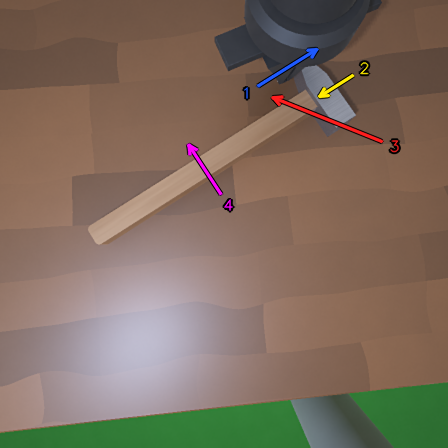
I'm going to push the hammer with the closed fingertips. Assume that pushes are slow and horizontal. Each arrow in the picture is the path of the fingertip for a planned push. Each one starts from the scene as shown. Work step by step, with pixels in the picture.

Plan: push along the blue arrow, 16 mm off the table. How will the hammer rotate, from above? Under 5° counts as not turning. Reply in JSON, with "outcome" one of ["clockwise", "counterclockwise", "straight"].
Center of mass: [302, 108]
Path: [258, 85] to [316, 49]
Looking along the push, its line passes 36 mm left of the center of mass.
Pushing on the left turns it clockwise.
Answer: {"outcome": "clockwise"}

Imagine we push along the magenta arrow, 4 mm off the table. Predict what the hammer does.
Center of mass: [302, 108]
Path: [220, 193] to [188, 145]
Looking along the push, its line passes 101 mm left of the center of mass.
Pushing on the left turns it clockwise.
Answer: It slides, and turns clockwise by about 20° (seen from above).
